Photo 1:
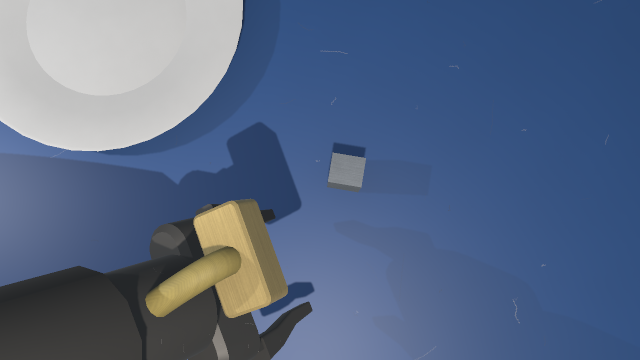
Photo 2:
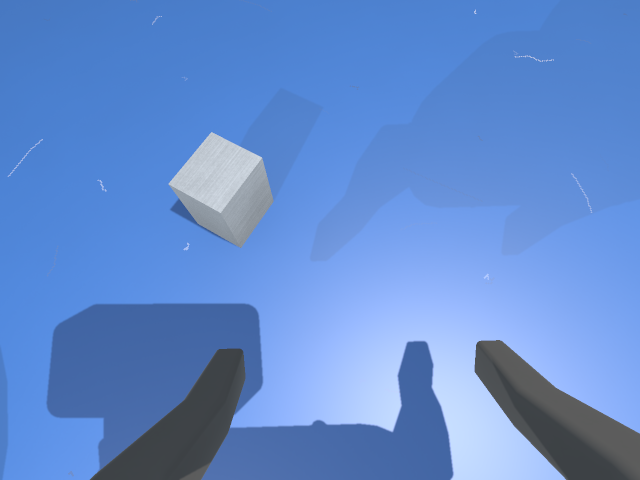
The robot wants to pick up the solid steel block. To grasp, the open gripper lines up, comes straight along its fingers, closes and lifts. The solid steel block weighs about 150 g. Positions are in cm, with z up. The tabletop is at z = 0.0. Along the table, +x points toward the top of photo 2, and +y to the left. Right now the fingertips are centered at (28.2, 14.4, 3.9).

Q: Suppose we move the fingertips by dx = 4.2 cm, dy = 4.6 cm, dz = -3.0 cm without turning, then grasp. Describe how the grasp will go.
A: The fingers miss it, and close on air.
